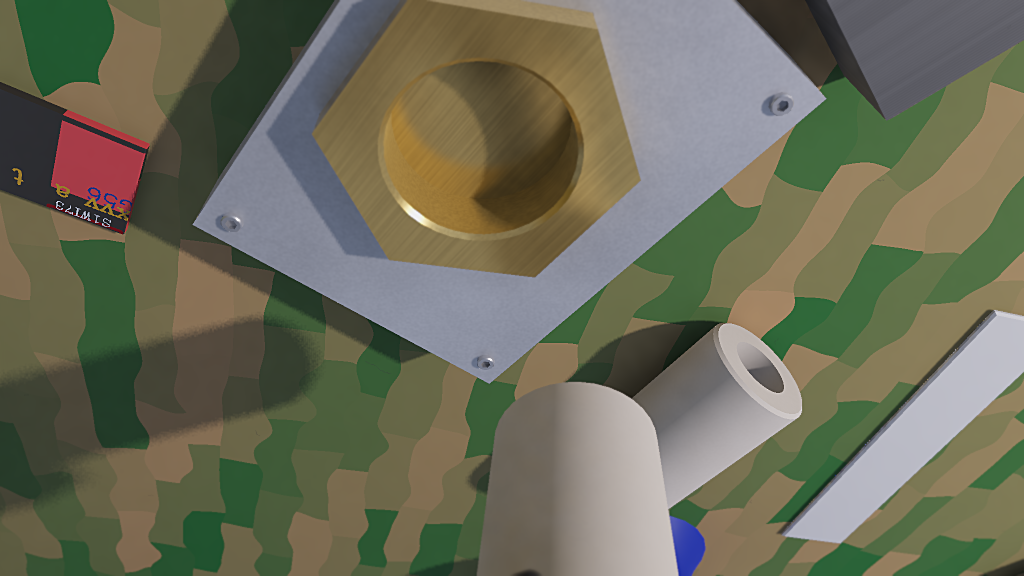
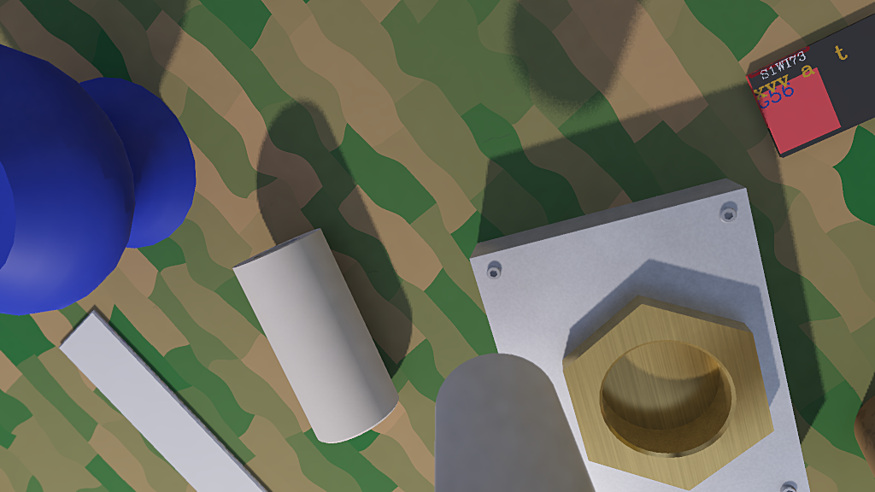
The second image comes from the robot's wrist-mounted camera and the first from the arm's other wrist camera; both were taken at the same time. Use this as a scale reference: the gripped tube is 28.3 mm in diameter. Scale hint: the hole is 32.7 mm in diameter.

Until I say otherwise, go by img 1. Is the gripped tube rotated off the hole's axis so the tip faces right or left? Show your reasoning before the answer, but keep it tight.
Tip at (575, 445)
20 mm back along its center line: (576, 540)
If it were straight, that would be at (587, 552)
The difference has a component of 11.2 px left
At about 6.63 px/mm, that's 11.2 / 6.63 = 1.7 mm
Its rear end leans asin(1.7 / 20) = 5° that way, so its tip points right
Answer: right

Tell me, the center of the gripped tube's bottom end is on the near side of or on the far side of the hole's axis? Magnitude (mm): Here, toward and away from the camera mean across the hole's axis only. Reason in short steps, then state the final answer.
Img 1: tip at (575, 445), hole at (481, 157)
Img 2: tip at (496, 410), hole at (666, 400)
Let g be the gap along the axis, d the offset away from img 1's camera, and s the offset to the right in img 1
s ≈ 12.6 mm
In img 1 it looks 48.9 mm out along the axis: 0.5 g + 0.86 d - 0.09 s = 48.9
In img 2 it looks -7.4 mm out along the axis: 0.49 g - 0.68 d + 0.54 s = -7.4
Solving: g = 28.6 mm, d = 41.5 mm
Answer: far side, 41.5 mm

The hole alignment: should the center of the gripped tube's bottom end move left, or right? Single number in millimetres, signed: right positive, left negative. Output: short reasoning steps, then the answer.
Tip at (575, 445), hole at (481, 157)
Gap along the axis ≈ 28.6 mm
Pushed straight in, it lands at (561, 331)
Its miss has a component of 67.4 px right
Scale that way ≈ 5.36 px/mm
Offset = 67.4 / 5.36 = 12.6 mm
Answer: -12.6

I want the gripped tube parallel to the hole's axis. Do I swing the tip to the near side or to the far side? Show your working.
Tip at (575, 445)
20 mm back along its center line: (576, 540)
If it were straight, that would be at (587, 552)
The difference has a component of 11.1 px to the near side
At about 3.44 px/mm, that's 11.1 / 3.44 = 3.2 mm
Its rear end leans asin(3.2 / 20) = 9° that way, so its tip points to the far side
Answer: near side
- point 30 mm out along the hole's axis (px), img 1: (480, 270)
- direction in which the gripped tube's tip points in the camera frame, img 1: [0.07, -0.52, 0.85]
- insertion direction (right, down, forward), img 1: [-0.03, -0.65, 0.76]
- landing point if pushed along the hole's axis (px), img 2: (506, 356)
